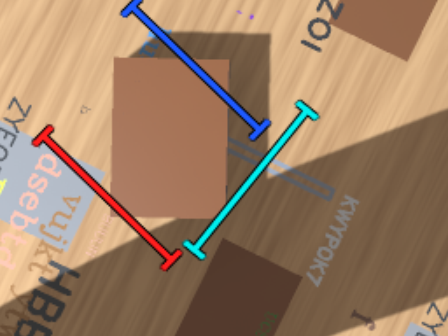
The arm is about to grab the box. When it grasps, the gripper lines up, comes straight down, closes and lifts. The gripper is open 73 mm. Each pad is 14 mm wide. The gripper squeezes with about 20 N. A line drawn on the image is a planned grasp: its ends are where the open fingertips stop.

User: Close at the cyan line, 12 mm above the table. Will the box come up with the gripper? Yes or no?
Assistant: No
